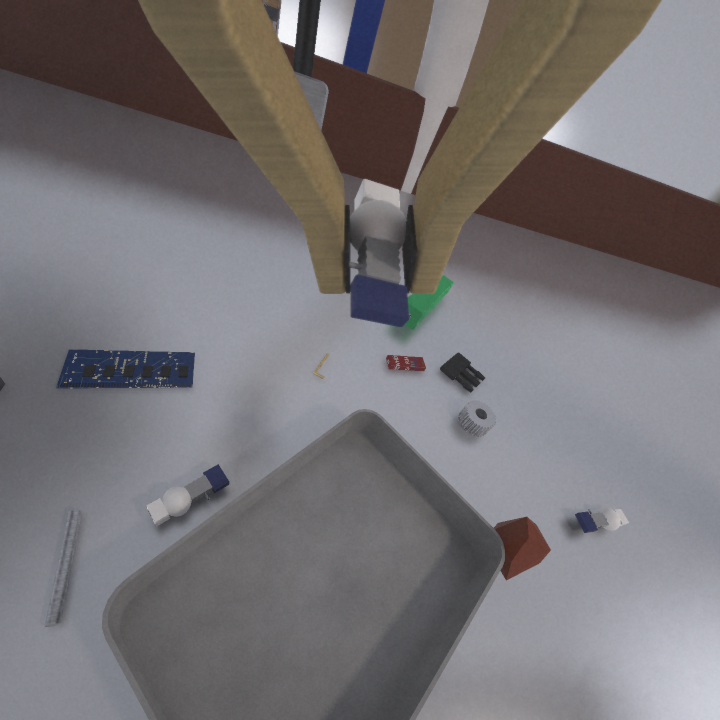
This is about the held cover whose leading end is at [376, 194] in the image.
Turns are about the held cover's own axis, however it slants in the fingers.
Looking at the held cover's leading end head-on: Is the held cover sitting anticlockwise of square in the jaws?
Yes

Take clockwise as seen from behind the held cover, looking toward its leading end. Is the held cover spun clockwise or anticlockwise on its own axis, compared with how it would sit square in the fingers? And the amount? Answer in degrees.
Clockwise, 20 degrees

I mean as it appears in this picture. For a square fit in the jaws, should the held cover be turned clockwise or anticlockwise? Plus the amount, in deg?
Anticlockwise, 20 degrees
